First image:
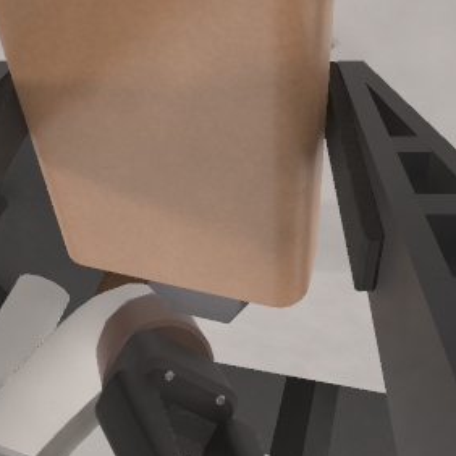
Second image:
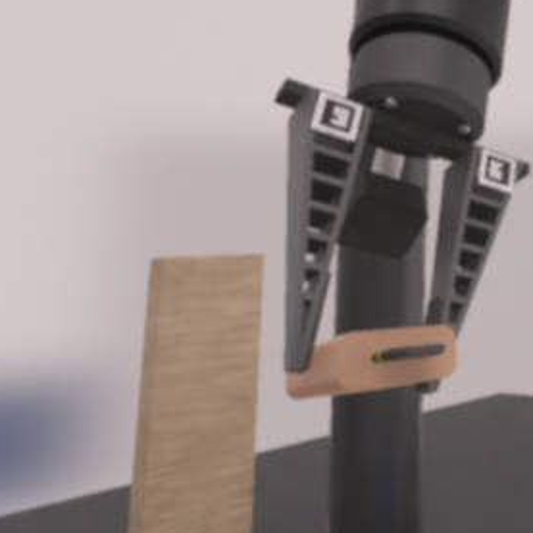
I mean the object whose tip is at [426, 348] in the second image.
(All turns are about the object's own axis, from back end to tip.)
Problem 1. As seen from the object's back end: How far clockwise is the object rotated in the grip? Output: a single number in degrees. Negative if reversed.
15
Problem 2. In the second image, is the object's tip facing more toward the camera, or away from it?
toward
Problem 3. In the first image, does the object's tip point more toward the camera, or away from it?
away
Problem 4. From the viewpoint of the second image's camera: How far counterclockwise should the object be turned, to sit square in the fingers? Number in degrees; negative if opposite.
-15
